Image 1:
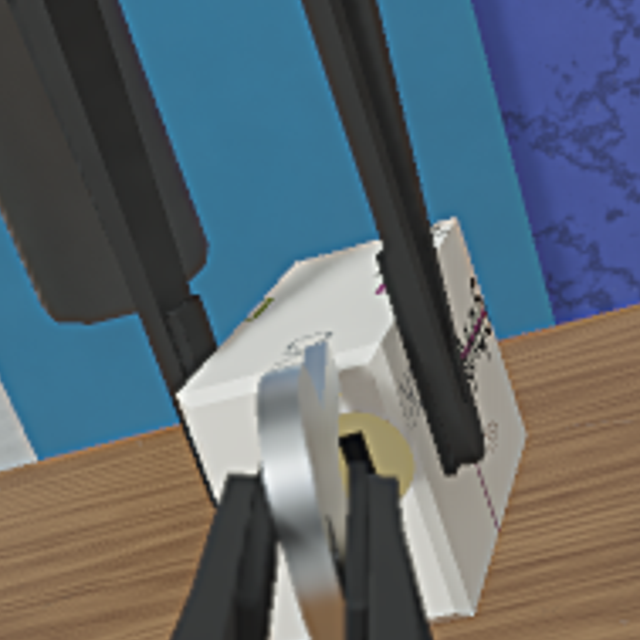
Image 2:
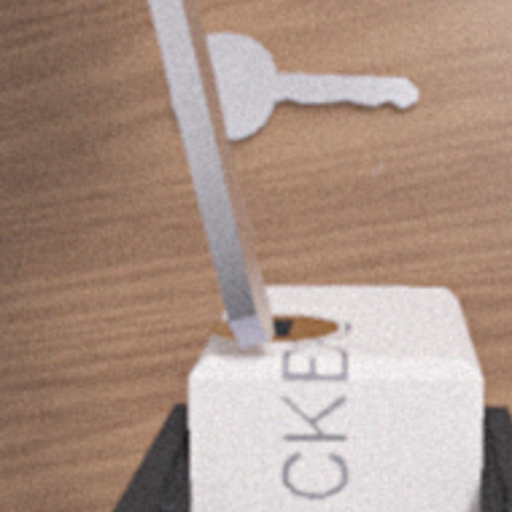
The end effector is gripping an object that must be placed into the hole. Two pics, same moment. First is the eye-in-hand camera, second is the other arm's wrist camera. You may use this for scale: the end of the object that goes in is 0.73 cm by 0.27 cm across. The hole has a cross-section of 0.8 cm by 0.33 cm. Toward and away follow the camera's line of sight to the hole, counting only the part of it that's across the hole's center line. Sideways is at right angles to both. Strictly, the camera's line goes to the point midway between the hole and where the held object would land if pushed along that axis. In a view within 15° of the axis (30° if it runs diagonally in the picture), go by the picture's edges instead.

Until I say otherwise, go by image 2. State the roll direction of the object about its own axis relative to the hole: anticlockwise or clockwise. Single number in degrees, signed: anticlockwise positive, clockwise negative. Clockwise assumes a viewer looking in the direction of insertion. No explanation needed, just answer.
-4
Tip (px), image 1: [324, 366]
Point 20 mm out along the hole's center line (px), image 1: [321, 536]
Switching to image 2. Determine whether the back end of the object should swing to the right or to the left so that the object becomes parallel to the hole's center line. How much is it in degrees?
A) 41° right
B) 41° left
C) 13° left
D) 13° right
D
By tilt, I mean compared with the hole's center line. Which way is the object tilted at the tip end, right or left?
Right
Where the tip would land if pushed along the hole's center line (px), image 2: [258, 360]
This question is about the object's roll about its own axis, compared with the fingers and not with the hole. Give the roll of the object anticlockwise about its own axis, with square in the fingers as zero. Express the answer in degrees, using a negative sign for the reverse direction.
15
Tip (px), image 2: [257, 341]
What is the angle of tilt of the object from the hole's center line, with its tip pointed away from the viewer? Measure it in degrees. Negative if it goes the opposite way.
-1
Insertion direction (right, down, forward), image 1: [0.23, -0.33, 0.92]
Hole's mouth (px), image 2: [275, 327]
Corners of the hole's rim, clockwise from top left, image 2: [262, 319], [294, 319], [289, 337], [255, 336]
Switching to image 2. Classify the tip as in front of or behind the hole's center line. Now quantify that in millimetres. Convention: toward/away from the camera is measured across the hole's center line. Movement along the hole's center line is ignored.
13.2 mm in front
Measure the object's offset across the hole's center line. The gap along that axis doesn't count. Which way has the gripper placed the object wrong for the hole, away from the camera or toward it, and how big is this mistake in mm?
Toward the camera, 13.2 mm.
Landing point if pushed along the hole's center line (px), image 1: [328, 361]
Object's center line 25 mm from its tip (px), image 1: [319, 435]
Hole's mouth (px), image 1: [359, 463]
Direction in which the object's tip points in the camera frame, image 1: [0.02, -0.27, 0.96]
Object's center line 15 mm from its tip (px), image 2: [218, 180]
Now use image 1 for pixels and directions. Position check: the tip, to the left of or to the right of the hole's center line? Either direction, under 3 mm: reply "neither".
Left
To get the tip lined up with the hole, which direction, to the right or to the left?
Right
